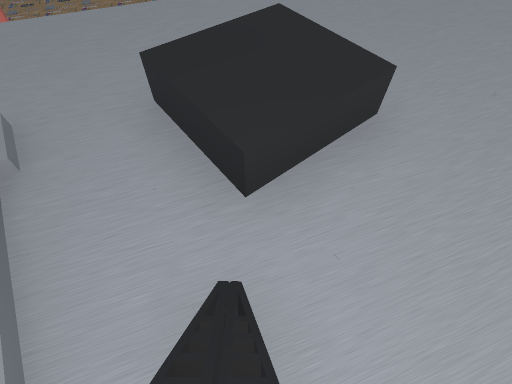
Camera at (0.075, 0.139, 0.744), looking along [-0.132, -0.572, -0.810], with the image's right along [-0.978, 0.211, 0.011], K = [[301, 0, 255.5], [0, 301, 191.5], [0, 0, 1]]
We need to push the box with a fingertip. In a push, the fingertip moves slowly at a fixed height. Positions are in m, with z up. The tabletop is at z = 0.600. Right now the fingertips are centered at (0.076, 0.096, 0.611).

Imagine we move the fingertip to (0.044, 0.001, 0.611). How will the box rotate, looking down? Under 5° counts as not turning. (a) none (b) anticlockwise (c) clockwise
a

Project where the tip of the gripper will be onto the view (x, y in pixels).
(254, 135)

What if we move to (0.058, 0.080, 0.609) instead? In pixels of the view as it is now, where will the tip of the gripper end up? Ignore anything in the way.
(262, 255)

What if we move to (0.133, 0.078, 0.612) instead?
(97, 279)

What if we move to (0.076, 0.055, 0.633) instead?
(212, 190)
